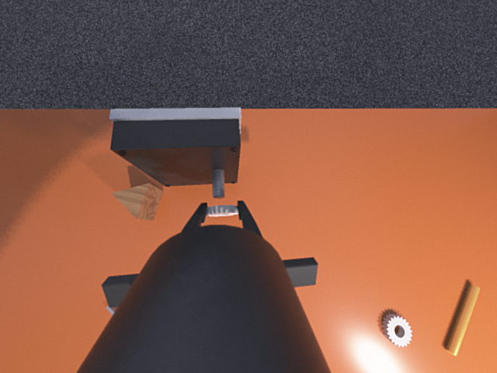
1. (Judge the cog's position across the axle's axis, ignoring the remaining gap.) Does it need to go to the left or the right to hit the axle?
left
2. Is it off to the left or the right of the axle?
right
